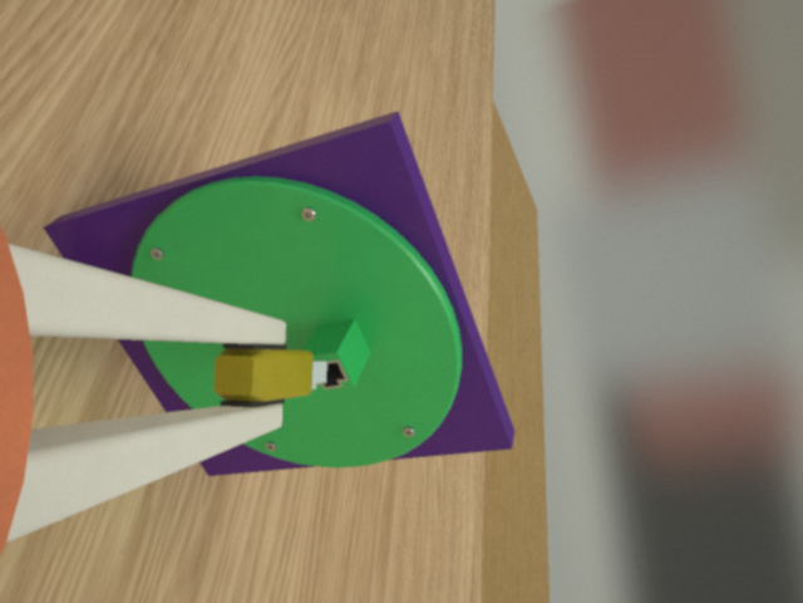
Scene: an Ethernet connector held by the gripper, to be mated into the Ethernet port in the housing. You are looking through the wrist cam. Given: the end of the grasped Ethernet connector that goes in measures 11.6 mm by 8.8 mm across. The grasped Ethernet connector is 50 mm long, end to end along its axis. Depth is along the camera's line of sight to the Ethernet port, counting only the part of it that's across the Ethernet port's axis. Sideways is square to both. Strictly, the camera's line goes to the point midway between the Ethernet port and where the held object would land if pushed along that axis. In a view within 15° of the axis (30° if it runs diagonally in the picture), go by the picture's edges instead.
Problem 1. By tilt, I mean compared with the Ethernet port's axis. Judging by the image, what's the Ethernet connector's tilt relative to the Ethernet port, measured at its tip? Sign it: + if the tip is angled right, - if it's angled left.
19°
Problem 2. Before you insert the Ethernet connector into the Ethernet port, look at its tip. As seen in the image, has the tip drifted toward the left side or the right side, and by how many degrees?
The right side, 19 degrees
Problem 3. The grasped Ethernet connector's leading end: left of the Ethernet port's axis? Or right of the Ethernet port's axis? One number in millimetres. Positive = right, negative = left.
-4.8
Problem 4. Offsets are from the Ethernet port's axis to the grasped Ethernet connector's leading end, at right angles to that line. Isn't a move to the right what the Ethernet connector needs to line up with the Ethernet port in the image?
Yes
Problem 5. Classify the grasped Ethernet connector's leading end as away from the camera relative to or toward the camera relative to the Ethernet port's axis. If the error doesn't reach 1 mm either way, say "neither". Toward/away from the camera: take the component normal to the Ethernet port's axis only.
toward
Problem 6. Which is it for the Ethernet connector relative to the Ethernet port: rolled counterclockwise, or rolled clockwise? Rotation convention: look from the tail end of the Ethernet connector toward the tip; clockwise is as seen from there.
clockwise
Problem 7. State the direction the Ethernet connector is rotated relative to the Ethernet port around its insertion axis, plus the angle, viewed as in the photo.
clockwise, 13°
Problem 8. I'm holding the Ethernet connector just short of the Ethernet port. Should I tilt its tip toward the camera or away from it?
Toward the camera.
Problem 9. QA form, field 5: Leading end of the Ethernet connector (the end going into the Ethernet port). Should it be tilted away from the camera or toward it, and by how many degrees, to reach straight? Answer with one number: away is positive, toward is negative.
-33°
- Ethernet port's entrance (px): (325, 372)
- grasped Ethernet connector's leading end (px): (310, 371)
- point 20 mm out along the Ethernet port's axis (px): (304, 412)
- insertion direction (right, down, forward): [0.24, -0.54, 0.81]
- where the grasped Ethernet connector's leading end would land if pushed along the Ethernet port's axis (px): (317, 358)
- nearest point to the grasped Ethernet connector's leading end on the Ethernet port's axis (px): (318, 385)
